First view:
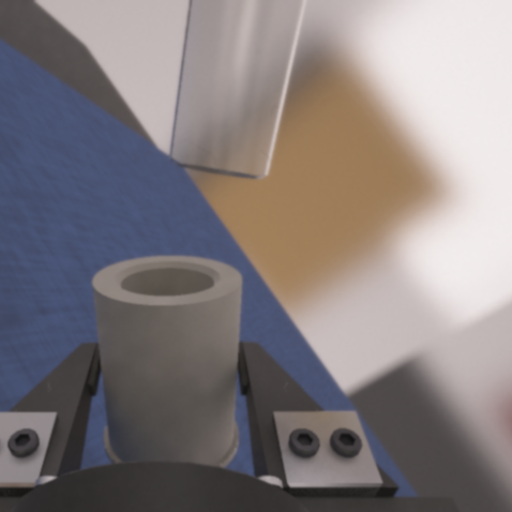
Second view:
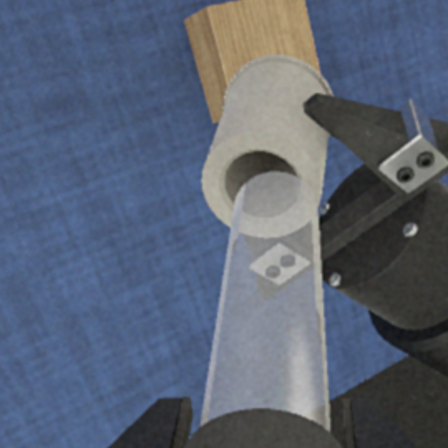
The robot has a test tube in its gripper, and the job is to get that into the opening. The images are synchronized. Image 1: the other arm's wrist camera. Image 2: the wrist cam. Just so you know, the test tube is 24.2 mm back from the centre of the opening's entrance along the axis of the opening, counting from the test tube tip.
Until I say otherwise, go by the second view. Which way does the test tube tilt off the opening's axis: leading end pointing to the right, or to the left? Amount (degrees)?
4 degrees left
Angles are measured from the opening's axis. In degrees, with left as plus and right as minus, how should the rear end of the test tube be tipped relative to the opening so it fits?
+4°
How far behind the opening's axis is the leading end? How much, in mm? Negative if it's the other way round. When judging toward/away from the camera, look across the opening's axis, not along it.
-10.5
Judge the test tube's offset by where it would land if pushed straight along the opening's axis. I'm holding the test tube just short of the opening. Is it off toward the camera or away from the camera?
It's off toward the camera.
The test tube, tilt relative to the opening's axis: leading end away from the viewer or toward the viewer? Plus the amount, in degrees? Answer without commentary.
8 degrees away
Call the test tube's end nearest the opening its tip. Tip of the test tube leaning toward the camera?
No
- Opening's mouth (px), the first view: x=167, y=276
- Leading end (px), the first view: x=217, y=170
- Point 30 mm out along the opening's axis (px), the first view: x=164, y=143
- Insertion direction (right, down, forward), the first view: [0.01, 0.90, 0.44]
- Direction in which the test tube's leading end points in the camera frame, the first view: [-0.15, 0.90, 0.41]
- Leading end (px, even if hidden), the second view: x=276, y=209
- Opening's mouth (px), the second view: x=261, y=188
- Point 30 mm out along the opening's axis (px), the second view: x=247, y=249
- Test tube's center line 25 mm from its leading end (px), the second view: x=273, y=258
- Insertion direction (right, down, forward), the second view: [0.11, -0.73, 0.68]
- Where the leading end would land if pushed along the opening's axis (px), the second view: x=285, y=162
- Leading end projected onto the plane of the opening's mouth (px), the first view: x=214, y=274
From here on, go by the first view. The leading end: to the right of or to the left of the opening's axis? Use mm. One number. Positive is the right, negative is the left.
11.6
